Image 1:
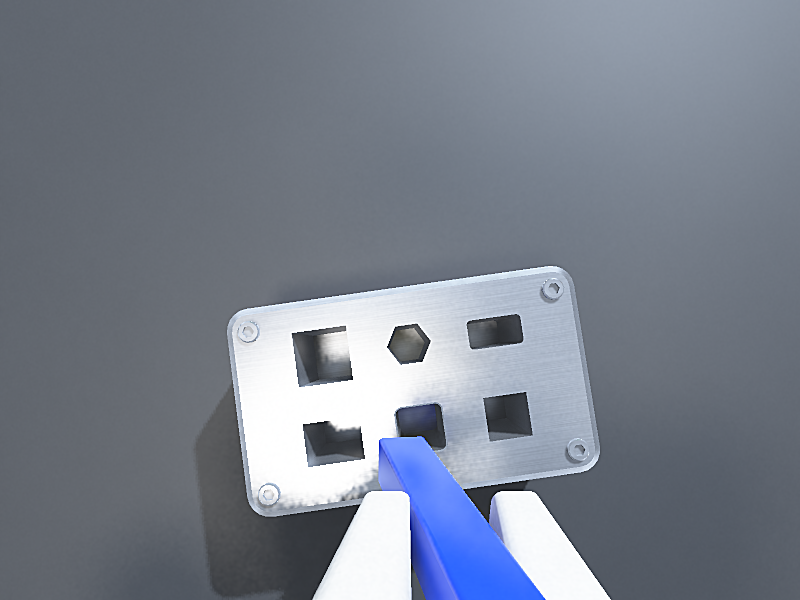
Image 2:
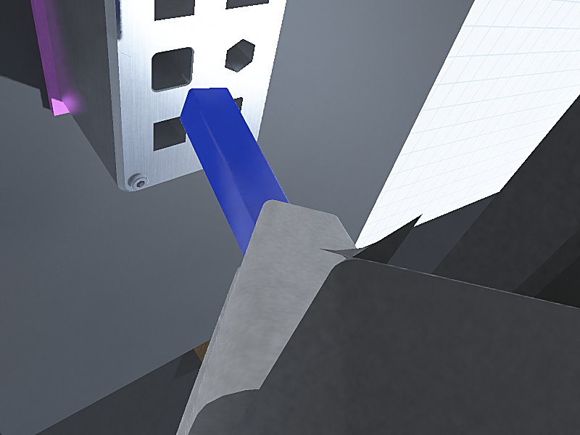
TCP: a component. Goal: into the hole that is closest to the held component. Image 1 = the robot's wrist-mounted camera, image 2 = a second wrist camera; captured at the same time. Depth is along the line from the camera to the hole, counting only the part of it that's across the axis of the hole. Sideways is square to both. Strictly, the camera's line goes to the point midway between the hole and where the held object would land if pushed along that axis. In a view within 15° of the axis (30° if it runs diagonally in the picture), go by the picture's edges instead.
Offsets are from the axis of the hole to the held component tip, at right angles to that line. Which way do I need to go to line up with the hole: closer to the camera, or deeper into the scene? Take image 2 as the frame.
Deeper into the scene.

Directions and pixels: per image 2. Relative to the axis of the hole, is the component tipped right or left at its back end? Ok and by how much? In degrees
11° left

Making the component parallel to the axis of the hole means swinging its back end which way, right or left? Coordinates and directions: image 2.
right

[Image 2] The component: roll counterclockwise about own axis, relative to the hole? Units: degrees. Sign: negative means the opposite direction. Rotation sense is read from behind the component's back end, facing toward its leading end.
-8

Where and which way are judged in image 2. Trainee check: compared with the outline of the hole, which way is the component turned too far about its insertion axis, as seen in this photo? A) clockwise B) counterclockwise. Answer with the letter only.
A

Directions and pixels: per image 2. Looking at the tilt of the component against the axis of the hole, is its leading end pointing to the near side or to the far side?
near side

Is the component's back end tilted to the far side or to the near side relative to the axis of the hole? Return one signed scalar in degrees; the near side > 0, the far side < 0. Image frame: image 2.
-2
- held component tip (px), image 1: [401, 460]
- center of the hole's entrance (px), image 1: [420, 429]
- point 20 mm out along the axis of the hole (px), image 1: [424, 441]
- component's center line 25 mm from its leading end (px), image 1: [426, 503]
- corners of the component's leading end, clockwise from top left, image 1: [378, 437], [424, 436], [424, 482], [378, 484]
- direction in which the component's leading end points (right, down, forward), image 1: [-0.16, -0.05, 0.99]
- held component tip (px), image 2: [203, 104]
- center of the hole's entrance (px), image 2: [172, 69]
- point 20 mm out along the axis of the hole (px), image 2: [215, 119]
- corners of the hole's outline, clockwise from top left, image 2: [152, 54], [193, 47], [190, 83], [152, 92]
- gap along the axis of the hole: 19.5 mm
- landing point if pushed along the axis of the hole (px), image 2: [161, 54]
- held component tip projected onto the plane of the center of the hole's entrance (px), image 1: [401, 446]

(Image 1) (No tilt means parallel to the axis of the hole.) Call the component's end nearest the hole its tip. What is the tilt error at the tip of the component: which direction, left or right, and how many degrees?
Left, 9°

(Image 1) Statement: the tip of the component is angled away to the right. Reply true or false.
false

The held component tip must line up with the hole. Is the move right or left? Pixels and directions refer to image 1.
right

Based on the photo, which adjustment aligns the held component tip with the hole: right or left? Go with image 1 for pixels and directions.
right
